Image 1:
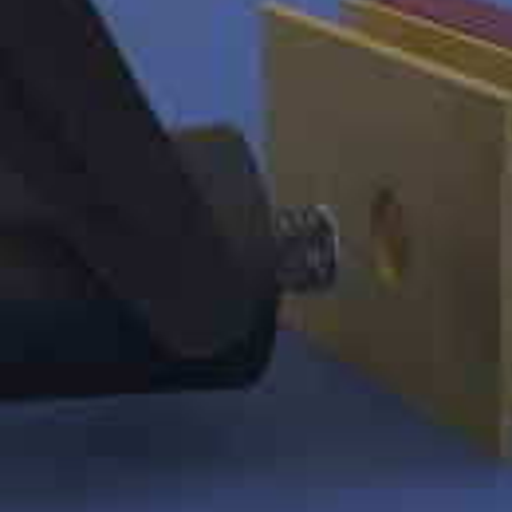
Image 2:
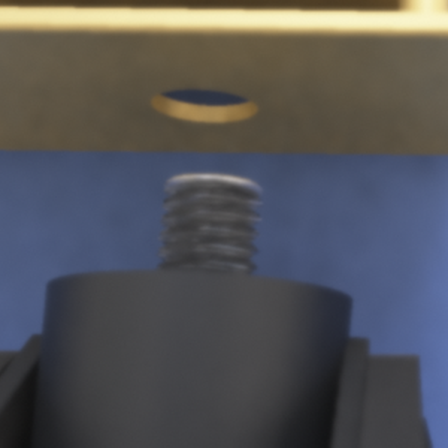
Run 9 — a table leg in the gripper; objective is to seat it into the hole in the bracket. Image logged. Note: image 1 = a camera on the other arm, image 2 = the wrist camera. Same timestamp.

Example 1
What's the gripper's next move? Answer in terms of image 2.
Move the table leg 1.6 mm left and 0.7 mm away from the camera. Then push it straight in.
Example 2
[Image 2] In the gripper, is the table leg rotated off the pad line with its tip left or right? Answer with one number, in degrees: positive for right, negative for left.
+1
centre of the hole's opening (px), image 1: (389, 238)
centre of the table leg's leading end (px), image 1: (325, 246)
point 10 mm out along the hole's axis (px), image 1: (306, 247)
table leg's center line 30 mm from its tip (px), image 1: (60, 272)
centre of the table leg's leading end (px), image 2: (214, 185)
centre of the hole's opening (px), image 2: (204, 106)
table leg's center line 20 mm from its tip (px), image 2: (194, 394)
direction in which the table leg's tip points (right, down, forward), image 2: [0.02, -0.94, 0.35]
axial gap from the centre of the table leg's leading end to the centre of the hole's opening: 8.4 mm
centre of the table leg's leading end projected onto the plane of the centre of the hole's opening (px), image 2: (220, 105)
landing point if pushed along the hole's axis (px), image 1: (395, 238)
